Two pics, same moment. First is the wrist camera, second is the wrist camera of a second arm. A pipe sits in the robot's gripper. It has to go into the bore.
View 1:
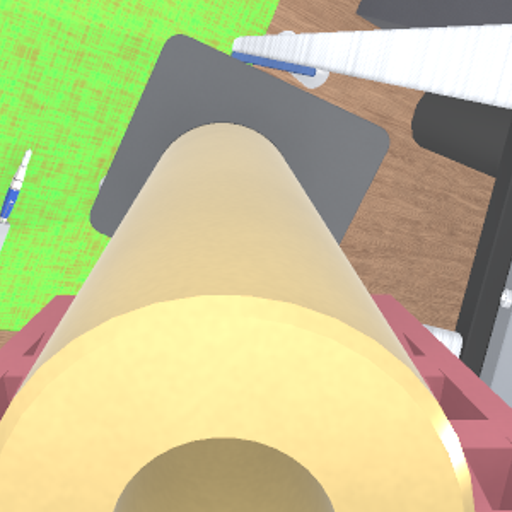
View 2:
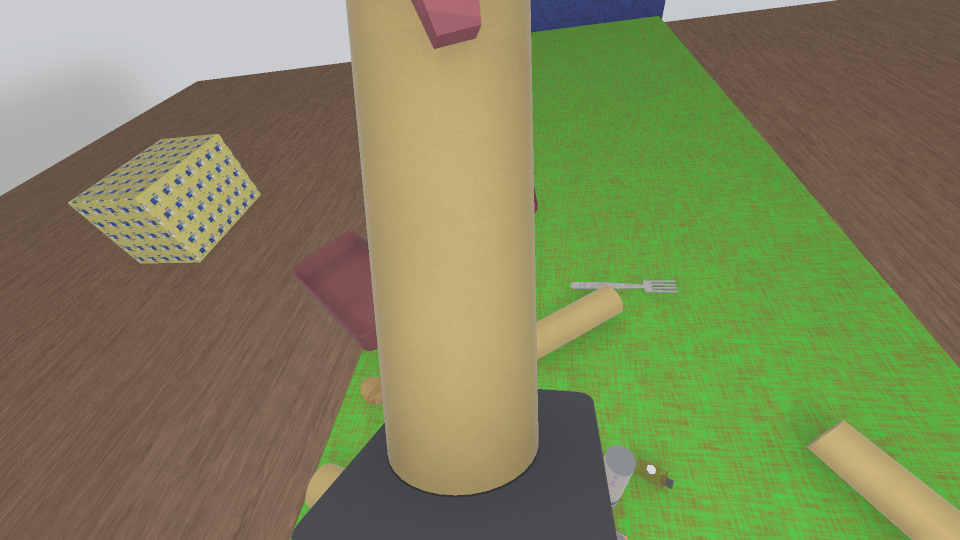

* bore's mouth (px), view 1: (221, 193)
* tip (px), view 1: (222, 193)
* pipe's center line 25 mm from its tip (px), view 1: (222, 216)
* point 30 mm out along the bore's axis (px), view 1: (220, 219)
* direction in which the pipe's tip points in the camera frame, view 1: [0.01, -0.17, 0.99]
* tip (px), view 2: (463, 437)
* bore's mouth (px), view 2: (463, 438)
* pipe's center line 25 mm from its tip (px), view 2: (458, 340)
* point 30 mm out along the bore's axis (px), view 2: (458, 321)
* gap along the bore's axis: 0 mm
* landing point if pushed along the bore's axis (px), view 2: (463, 438)
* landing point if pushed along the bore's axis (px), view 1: (222, 193)

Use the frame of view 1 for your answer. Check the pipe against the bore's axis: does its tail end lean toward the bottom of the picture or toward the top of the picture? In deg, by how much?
1° down

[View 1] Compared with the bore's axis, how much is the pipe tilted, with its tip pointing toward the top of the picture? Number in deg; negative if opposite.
1

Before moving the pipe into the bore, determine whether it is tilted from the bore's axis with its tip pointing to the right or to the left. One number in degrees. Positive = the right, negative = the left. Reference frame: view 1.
-1

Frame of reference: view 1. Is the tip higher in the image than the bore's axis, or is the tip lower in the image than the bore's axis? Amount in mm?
0 mm
